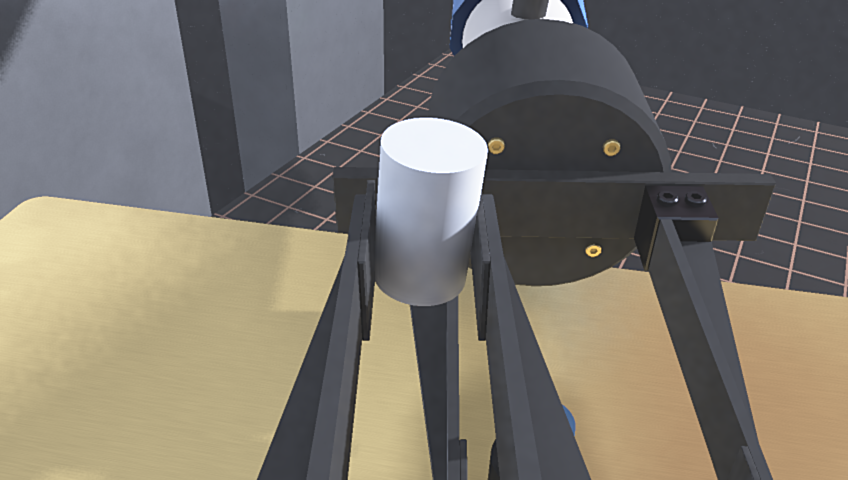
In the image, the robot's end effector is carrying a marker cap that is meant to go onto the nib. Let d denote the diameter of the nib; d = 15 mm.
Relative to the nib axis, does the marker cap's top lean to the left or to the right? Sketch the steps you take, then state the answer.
Lower end at (419, 275)
30 mm back along its center line: (433, 153)
If it were straight, that would be at (422, 149)
The difference has a component of 11.9 px to the right
At about 5.29 px/mm, that's 11.9 / 5.29 = 2.2 mm
Its top leans asin(2.2 / 30) = 4° that way, so its lower end points to the left
So: right
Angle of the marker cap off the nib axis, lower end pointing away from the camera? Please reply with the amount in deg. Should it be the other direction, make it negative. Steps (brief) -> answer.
If it were straight, the marker cap would be seen about 52° from end-on
It's seen about 50° from end-on
Its top leans 52 - 50 = 2° nearer to the camera, so its lower end points further from the camera
So: 2
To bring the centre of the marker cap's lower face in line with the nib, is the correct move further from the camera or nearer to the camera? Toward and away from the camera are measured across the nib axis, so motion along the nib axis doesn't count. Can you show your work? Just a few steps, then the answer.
Lower end at (419, 275), nib at (545, 396)
Gap along the axis ≈ 10.1 mm
Pushed straight on, it lands at (418, 311)
Its miss has a component of 72.3 px further from the camera
Scale that way ≈ 3.35 px/mm
Offset = 72.3 / 3.35 = 21.6 mm
So: nearer
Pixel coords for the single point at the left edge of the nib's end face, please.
(533, 395)
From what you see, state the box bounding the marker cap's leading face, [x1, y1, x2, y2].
[373, 246, 465, 307]
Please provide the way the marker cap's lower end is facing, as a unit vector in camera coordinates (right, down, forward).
[-0.09, 0.79, 0.61]
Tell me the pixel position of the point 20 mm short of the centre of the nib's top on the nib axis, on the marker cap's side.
(558, 318)
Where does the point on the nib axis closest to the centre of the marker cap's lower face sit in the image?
(551, 358)
